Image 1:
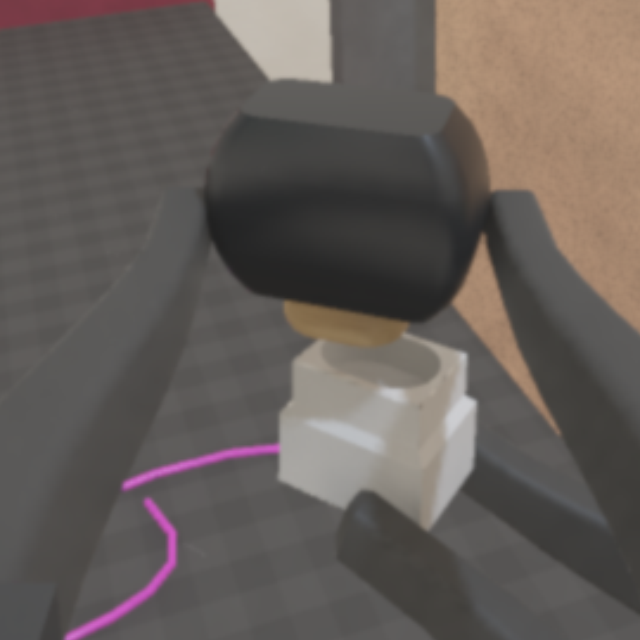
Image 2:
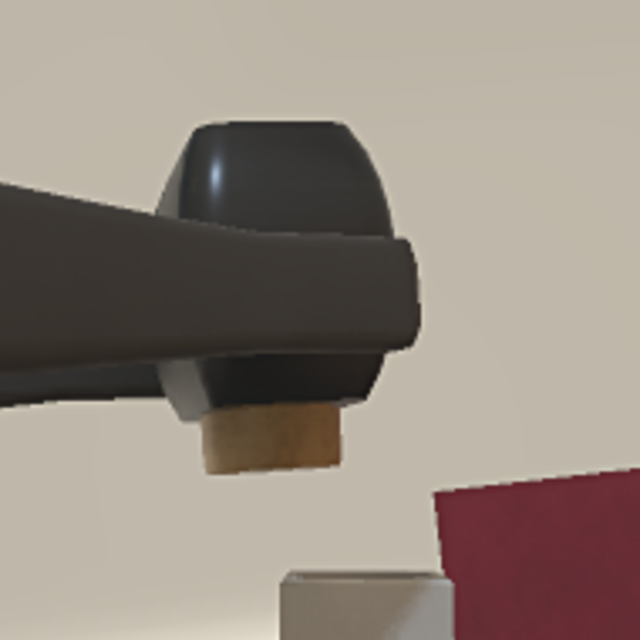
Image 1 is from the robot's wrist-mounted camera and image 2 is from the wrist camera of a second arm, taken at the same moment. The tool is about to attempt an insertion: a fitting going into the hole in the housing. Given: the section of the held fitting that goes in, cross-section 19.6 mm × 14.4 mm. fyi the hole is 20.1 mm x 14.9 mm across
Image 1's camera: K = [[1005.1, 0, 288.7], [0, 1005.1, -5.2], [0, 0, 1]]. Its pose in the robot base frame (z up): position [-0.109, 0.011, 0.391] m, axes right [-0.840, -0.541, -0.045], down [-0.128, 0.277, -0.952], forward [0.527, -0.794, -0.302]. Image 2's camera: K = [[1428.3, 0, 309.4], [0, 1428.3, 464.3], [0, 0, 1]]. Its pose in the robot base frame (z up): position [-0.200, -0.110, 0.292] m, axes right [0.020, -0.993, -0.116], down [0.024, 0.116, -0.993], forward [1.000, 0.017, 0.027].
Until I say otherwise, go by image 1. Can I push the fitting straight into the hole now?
No. Tilt the fitting's tail end 3° farther from the camera, pivoting on its tip. Twist it 14° clockwise, as seen from its tail end. Move the fitting 5 mm right and 9 mm farther from the camera. Then slide it straight in.
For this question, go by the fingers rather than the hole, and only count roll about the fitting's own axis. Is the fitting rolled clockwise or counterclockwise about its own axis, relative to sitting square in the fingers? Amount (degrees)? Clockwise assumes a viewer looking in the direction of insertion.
17° clockwise
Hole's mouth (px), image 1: (380, 356)
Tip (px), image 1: (347, 317)
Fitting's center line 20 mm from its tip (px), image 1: (348, 199)
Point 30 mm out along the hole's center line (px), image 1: (385, 185)
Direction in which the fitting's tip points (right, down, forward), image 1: [0.01, 0.96, 0.26]
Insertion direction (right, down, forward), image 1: [-0.01, 0.98, 0.21]
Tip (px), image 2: (272, 470)
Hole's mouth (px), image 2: (363, 575)
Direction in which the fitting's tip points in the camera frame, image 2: [0.06, 1.00, -0.02]
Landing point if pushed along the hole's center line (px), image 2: (272, 575)
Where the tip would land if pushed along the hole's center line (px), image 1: (346, 384)
